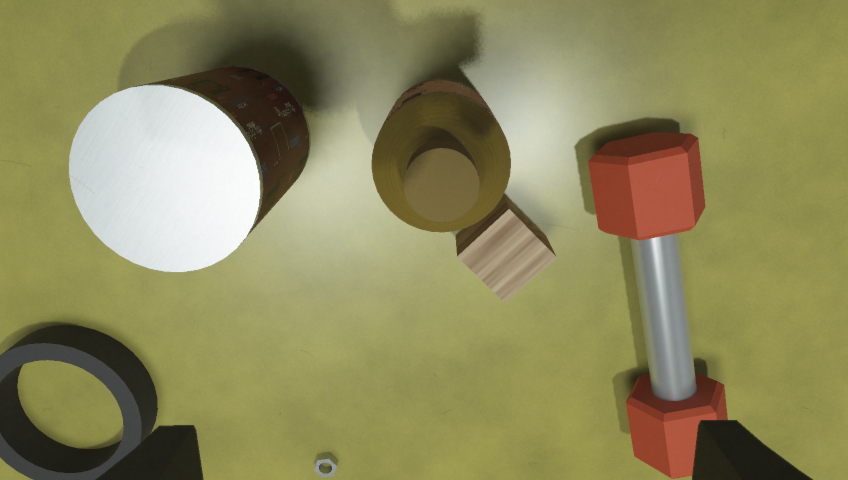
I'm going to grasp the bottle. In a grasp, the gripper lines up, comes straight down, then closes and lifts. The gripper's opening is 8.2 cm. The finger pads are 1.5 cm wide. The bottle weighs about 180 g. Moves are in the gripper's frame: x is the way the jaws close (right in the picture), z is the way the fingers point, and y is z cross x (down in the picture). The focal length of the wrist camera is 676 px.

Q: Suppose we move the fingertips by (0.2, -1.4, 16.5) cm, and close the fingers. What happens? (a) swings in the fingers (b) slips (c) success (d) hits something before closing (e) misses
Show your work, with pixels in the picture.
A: Open fingertips: (342, 170) and (551, 166)
Their height above the table: 10.3 cm
Way in: clear.
The fingers overlap it by 1.7 cm from their tips.
Width at the pads: 2.7 cm
Once gripped, the pads press on it head-on.
Weight: about 180 g
Center of mass: (440, 150), 0.3 cm horizontally from the middle of where it's gripped
The pads can hold that.
Answer: c

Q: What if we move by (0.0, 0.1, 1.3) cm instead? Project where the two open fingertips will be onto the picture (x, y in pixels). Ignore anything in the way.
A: (225, 419) and (667, 415)

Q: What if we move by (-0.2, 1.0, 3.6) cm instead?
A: (253, 397) and (622, 393)

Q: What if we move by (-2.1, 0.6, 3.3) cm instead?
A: (156, 390) and (535, 385)
